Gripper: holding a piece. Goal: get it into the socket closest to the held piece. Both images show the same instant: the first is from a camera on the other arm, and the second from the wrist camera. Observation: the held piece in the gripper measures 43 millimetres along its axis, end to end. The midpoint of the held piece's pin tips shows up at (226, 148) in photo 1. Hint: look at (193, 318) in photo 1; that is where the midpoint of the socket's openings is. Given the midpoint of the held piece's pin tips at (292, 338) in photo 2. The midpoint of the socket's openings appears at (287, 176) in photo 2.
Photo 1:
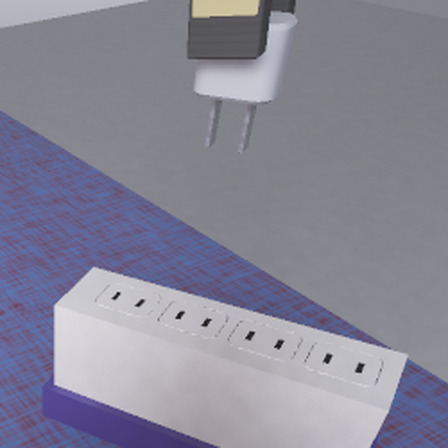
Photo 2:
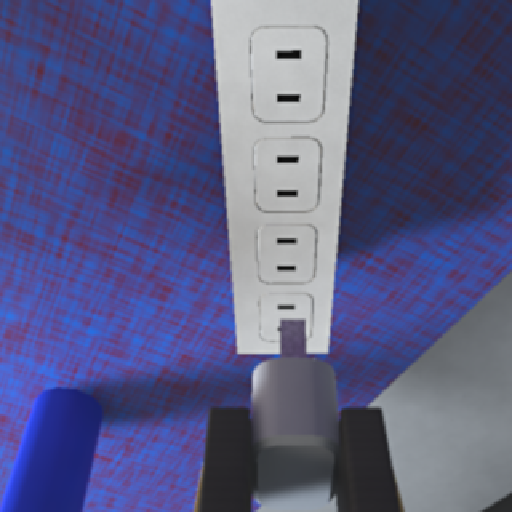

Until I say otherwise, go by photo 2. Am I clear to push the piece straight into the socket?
Yes. It's lined up and straight, so push it straight in.
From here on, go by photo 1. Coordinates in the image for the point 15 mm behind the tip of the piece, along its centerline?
(234, 106)
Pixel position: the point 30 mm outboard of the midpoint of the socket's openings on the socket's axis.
(204, 260)
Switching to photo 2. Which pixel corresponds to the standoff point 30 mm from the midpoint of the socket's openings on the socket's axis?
(289, 229)
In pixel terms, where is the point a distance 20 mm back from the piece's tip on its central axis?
(293, 398)
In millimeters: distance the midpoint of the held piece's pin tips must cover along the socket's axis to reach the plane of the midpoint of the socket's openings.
77 mm
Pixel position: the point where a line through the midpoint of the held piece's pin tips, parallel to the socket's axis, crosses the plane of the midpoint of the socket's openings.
(287, 177)
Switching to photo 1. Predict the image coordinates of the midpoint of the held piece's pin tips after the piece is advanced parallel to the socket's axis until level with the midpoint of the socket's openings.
(193, 319)
